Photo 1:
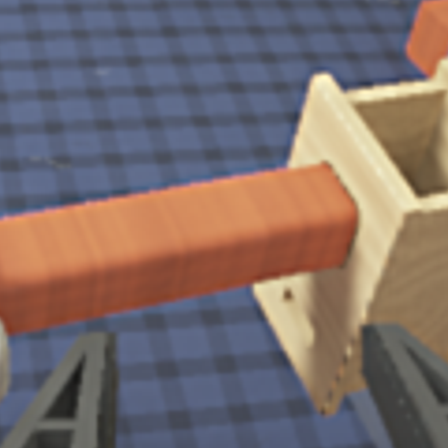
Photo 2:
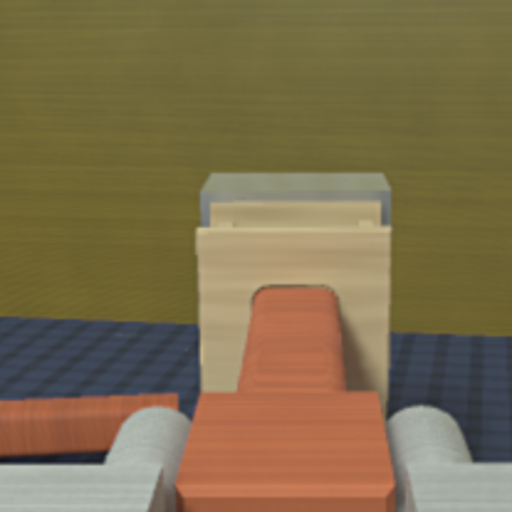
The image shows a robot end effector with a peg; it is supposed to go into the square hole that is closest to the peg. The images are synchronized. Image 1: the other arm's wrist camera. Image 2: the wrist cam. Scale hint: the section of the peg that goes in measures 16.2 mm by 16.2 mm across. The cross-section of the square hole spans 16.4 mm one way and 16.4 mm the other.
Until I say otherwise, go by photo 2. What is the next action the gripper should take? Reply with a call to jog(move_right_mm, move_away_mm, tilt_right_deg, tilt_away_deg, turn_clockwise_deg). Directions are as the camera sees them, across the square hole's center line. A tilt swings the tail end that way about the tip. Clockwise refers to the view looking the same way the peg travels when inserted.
jog(0.0, 0.1, 0, 0, 0)
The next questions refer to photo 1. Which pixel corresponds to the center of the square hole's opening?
(333, 214)
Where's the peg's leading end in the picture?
(332, 214)
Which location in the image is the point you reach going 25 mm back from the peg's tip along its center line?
(214, 237)
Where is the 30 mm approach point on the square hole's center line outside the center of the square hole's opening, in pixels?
(190, 242)
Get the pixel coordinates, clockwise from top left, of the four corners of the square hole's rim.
(323, 154), (363, 214), (341, 273), (305, 214)
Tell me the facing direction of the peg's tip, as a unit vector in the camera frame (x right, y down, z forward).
[0.95, -0.18, 0.26]
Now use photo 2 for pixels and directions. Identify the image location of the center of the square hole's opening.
(295, 328)
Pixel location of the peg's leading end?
(295, 327)
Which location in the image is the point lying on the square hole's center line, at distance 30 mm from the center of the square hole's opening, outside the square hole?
(293, 376)
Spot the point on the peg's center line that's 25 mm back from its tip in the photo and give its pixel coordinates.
(294, 367)
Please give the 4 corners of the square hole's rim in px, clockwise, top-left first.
(252, 287), (338, 286), (337, 368), (253, 368)
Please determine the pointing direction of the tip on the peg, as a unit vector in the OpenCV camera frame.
[0.01, -0.29, 0.96]
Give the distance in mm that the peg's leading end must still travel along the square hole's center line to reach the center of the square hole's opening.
0.2 mm
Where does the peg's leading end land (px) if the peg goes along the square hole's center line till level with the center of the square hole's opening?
(295, 327)
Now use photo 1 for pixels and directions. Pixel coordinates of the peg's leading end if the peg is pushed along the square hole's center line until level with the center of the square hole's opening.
(333, 214)
